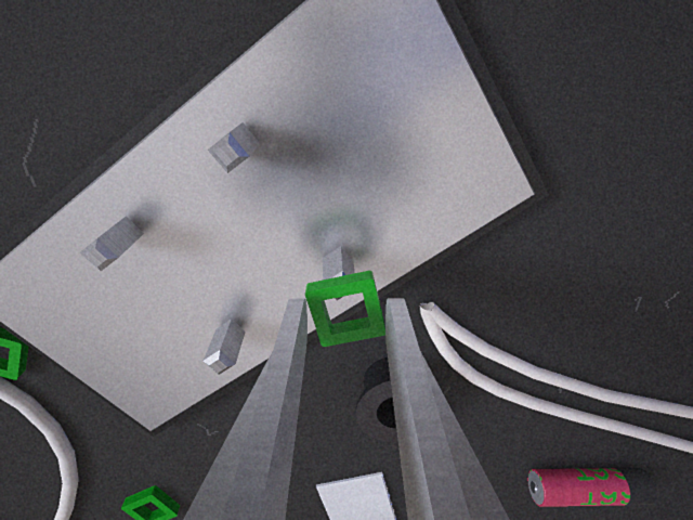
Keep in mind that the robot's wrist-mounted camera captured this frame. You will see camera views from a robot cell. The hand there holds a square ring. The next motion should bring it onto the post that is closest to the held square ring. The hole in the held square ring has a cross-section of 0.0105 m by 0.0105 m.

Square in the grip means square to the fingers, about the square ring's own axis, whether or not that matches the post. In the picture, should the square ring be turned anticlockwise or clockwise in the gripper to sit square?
clockwise
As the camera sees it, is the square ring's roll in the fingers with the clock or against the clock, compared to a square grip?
against the clock
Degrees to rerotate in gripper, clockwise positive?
+13°
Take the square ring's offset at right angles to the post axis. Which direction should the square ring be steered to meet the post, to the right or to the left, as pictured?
It should be steered to the left.
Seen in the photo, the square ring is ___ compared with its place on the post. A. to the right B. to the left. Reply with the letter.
A
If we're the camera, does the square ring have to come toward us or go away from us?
toward us
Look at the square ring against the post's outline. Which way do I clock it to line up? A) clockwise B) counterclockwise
B
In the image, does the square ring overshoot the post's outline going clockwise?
Yes.
